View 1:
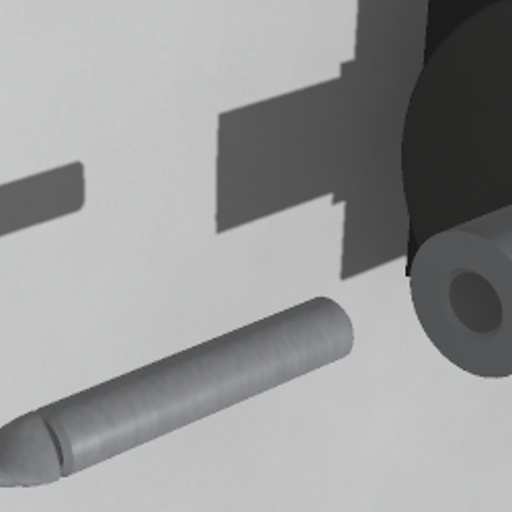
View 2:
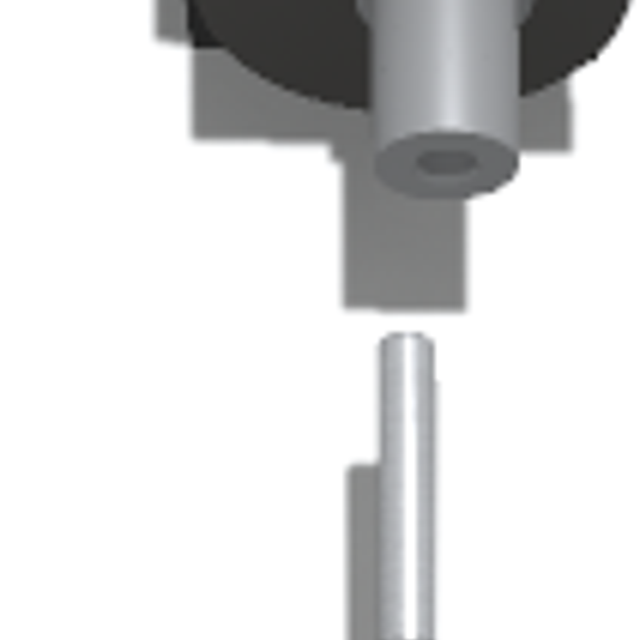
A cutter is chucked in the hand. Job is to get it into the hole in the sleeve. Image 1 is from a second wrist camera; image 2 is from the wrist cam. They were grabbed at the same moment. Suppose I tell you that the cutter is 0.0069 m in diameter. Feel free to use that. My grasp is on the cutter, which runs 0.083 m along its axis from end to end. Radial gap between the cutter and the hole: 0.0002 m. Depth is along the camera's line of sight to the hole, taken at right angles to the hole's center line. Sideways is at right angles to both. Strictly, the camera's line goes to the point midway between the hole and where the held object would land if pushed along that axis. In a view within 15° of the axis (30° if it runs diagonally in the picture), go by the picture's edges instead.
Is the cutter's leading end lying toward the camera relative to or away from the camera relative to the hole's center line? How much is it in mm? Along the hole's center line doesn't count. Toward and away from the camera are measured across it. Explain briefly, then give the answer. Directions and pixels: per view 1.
View 1: leading end at (334, 325), hole at (470, 304)
View 2: leading end at (406, 339), hole at (446, 167)
Let g be the gap along the axis, d the offset away from view 1's camera, and s the offset downward in view 1
s ≈ -3.7 mm
In view 1 it looks 13.4 mm out along the axis: 0.71 g + 0.7 d + 0.01 s = 13.4
In view 2 it looks -4.8 mm across the axis (right is positive): 0.58 d + 0.82 s = -4.8
Solving: g = 21.9 mm, d = -3.0 mm
Answer: Toward, 3.0 mm

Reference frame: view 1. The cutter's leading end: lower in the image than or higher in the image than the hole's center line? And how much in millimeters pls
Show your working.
Leading end at (334, 325), hole at (470, 304)
Gap along the axis ≈ 21.9 mm
Pushed straight in, it lands at (474, 267)
Its miss has a component of 33.1 px up in the image
Scale that way ≈ 9.02 px/mm
Offset = 33.1 / 9.02 = 3.7 mm
Answer: Higher, 3.7 mm
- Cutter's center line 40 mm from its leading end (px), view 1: (22, 454)
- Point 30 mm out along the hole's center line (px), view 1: (276, 388)
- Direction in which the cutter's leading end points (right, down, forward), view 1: [0.86, -0.25, 0.44]
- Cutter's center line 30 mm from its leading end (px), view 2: (407, 586)
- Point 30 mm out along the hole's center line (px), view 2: (448, 405)
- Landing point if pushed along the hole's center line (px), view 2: (406, 165)
